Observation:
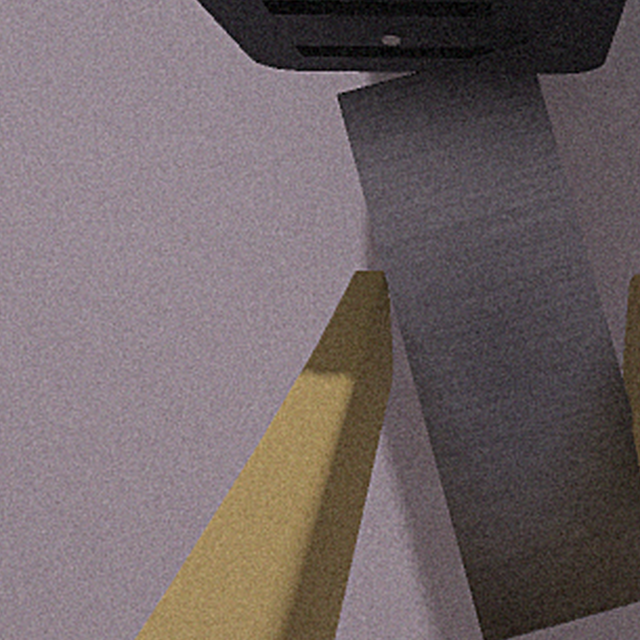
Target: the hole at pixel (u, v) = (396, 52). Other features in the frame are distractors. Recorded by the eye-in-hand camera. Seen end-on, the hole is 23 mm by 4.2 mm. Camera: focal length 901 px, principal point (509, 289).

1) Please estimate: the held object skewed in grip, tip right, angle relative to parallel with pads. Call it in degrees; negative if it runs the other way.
-16
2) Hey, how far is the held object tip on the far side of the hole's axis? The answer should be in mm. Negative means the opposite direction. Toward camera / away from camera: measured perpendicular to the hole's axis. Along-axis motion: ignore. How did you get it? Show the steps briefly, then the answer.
Tip at (433, 72), hole at (396, 52)
Gap along the axis ≈ 3.2 mm
Pushed straight in, it lands at (433, 44)
Its miss has a component of 9.3 px towards the camera
Scale that way ≈ 2.73 px/mm
Offset = 9.3 / 2.73 = 3.4 mm
So: -3.4
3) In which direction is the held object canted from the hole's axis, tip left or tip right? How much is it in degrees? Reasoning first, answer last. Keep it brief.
Tip at (433, 72)
50 mm back along its center line: (550, 497)
If it were straight, that would be at (426, 513)
The difference has a component of 123.0 px right
At about 8.93 px/mm, that's 123.0 / 8.93 = 13.8 mm
Its rear end leans asin(13.8 / 50) = 16° that way, so its tip points left
So: left, 16°
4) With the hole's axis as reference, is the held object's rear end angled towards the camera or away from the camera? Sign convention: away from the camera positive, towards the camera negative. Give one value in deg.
-2
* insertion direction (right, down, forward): [0.01, -1.00, 0.05]
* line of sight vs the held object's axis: 73°
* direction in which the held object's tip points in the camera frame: [-0.27, -0.96, 0.05]
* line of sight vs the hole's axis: 72°
